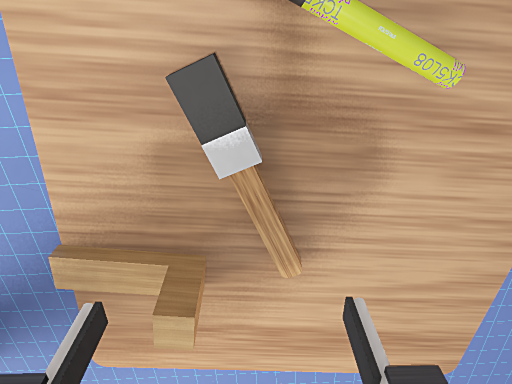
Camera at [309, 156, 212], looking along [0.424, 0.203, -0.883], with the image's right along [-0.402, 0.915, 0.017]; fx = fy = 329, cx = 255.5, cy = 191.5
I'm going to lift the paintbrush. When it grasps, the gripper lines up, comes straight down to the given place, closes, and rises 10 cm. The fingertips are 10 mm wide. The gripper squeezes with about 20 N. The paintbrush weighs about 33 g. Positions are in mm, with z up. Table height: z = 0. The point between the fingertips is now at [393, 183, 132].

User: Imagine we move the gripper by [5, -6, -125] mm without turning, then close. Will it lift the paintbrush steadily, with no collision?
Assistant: Yes
